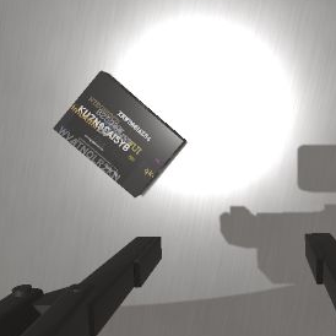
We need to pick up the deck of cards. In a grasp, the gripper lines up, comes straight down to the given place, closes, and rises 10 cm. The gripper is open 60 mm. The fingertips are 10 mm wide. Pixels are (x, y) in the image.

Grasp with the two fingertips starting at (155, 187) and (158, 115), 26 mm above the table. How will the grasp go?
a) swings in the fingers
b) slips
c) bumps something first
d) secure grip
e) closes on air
e
